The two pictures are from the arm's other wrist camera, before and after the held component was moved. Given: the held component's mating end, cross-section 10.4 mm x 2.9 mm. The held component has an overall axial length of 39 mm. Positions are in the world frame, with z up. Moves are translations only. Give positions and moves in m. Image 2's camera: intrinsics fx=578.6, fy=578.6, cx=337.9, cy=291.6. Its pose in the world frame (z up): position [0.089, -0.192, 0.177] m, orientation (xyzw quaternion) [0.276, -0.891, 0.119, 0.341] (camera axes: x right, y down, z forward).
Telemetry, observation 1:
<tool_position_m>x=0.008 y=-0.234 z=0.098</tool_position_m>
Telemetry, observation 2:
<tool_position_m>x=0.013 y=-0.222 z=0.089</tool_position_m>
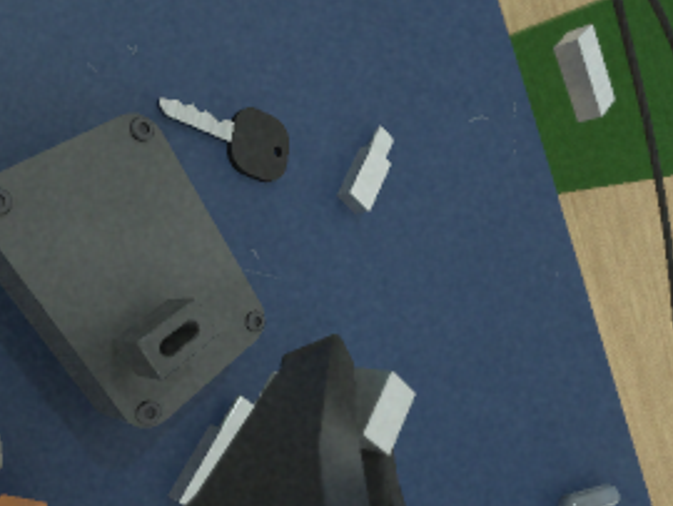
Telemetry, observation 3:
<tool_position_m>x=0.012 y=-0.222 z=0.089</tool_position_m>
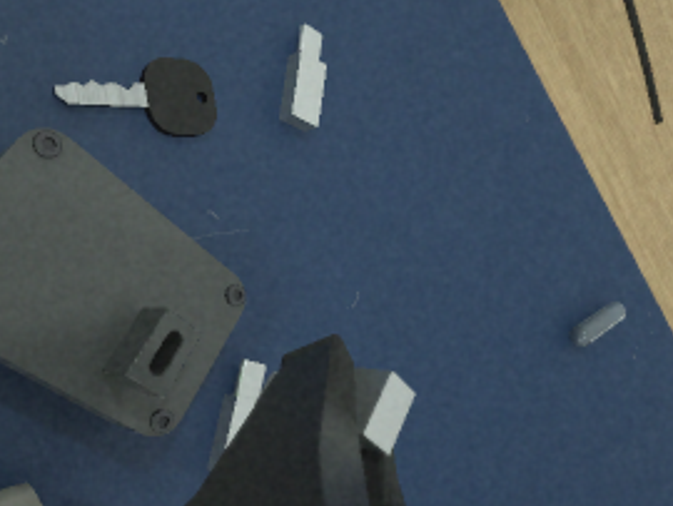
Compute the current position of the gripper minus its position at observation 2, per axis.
x=-0.001 y=0.000 z=0.000
